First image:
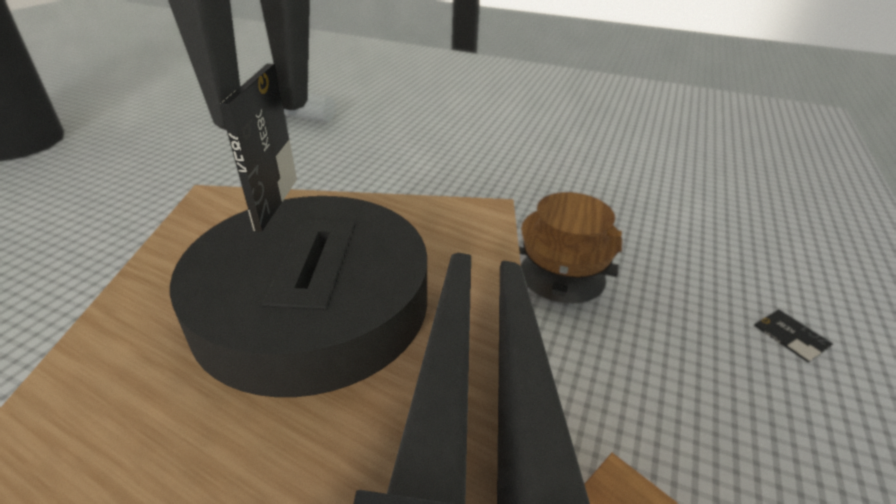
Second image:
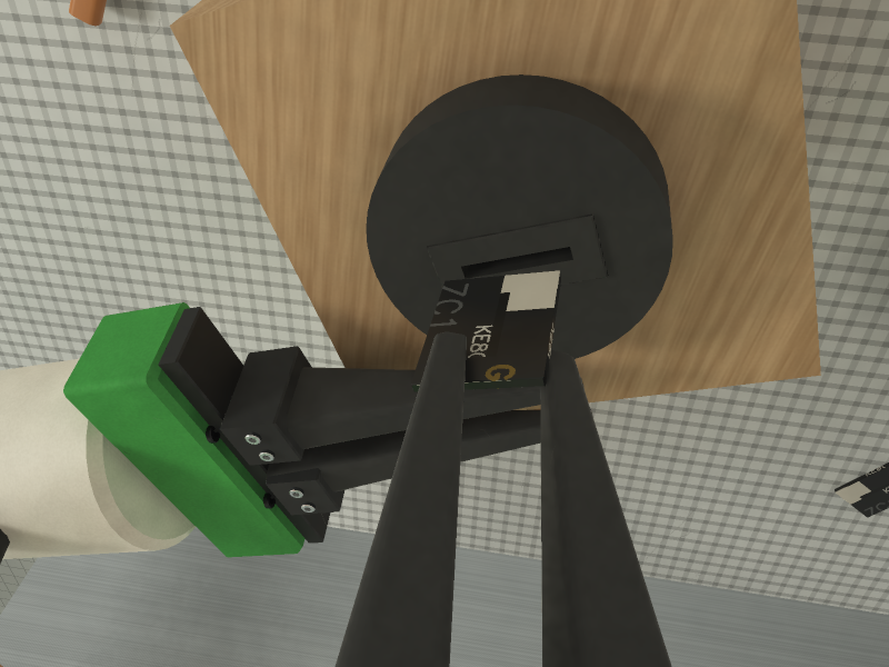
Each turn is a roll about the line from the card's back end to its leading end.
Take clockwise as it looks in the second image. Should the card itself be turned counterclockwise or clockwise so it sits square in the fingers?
clockwise
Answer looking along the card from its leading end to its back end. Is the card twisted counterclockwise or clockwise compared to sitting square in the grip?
clockwise
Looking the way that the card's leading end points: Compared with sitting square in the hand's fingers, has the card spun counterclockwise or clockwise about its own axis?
counterclockwise
